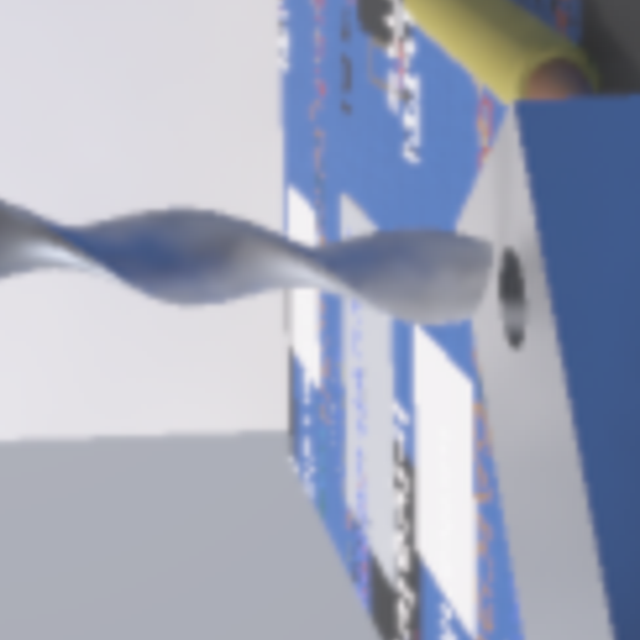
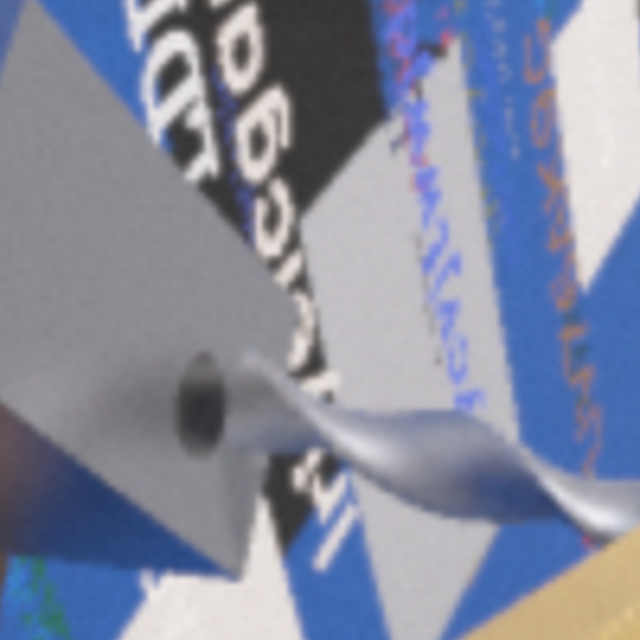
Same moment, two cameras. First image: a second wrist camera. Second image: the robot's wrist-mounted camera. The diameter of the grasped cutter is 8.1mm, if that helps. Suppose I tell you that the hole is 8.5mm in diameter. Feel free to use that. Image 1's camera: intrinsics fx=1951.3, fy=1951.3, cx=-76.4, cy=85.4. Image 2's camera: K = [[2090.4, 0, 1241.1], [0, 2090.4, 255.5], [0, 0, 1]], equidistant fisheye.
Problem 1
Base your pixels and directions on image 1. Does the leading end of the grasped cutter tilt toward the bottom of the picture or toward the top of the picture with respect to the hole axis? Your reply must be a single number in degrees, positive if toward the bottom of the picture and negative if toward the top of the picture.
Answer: 7
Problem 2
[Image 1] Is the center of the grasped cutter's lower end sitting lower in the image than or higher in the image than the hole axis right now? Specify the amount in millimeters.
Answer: 1.6 mm higher
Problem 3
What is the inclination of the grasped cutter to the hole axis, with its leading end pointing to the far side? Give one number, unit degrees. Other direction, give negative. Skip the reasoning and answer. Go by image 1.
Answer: 9
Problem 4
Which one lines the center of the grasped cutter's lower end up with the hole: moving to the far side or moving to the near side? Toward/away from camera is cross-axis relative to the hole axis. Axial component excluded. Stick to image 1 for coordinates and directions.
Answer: Near side
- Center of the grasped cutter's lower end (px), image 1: (478, 280)
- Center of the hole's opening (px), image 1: (512, 298)
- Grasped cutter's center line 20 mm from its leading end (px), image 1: (245, 261)
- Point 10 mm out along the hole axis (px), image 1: (389, 303)
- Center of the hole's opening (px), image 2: (201, 407)
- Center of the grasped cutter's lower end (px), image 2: (241, 399)
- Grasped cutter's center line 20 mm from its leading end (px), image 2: (462, 467)
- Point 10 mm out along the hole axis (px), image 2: (313, 416)
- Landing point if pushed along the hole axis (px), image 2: (219, 397)
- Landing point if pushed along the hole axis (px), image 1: (503, 280)
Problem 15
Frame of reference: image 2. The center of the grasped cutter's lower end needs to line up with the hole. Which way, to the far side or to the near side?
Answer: Near side
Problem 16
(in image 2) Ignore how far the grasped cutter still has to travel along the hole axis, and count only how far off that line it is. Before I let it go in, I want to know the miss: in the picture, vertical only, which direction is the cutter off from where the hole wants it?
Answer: Up
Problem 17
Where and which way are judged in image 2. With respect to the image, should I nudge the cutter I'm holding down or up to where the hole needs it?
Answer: down
